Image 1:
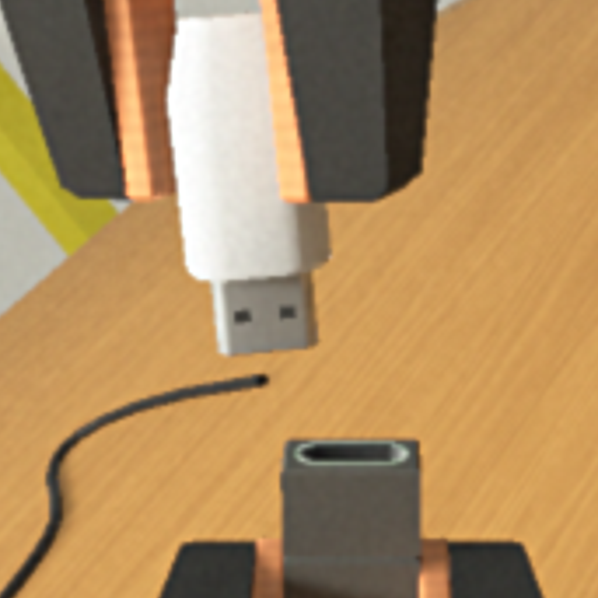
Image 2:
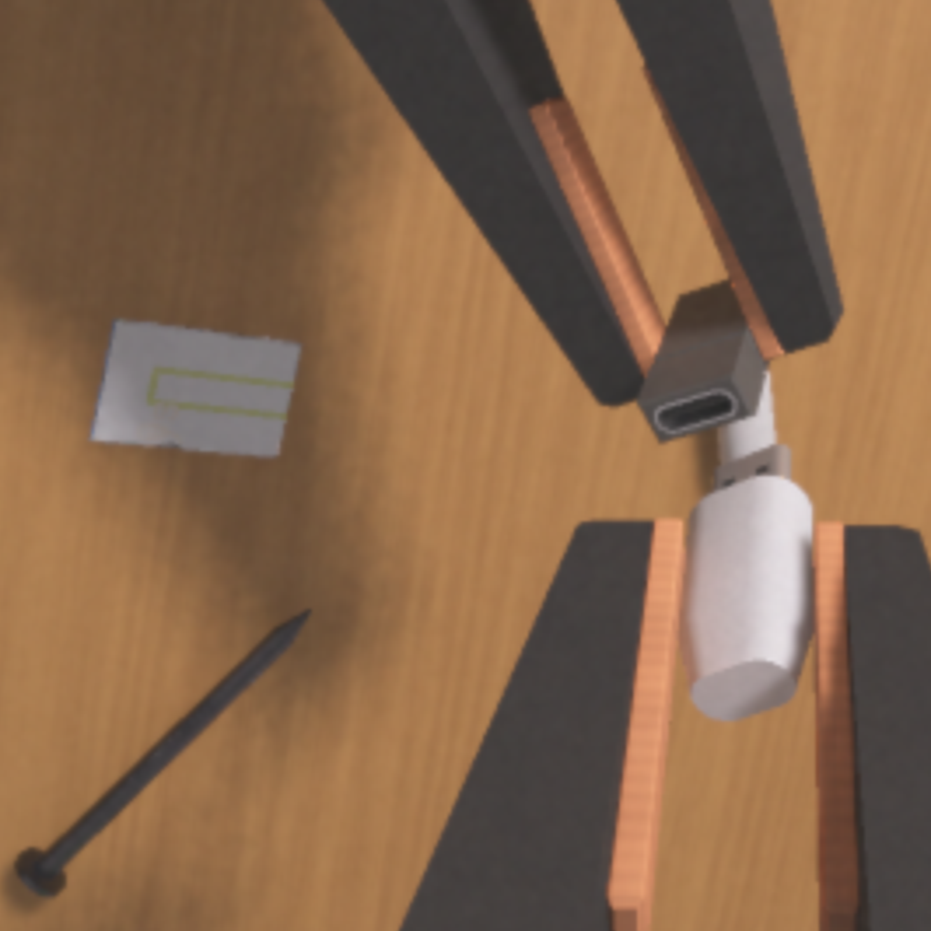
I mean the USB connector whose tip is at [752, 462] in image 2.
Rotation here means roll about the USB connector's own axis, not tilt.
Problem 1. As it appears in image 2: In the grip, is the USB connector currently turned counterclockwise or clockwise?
counterclockwise
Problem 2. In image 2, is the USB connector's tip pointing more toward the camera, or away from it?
away
